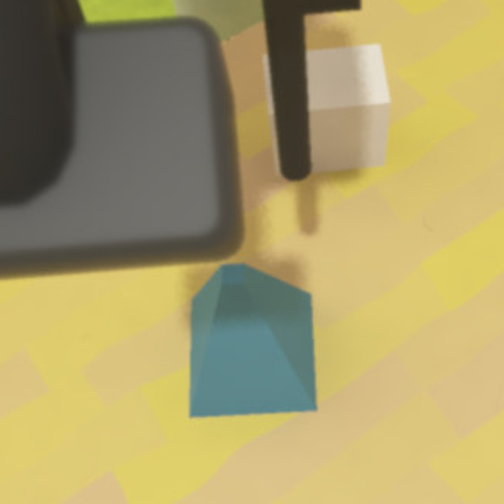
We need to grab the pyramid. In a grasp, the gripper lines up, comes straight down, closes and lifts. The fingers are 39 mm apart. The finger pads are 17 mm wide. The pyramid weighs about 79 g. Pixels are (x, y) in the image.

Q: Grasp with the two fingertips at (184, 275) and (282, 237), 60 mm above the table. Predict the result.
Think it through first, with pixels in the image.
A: Way in: clear.
The fingers overlap it by 10 mm from their tips.
They only catch its edge, so the first finger pushes it aside.
Answer: A finger catches its edge, and pushes it aside.
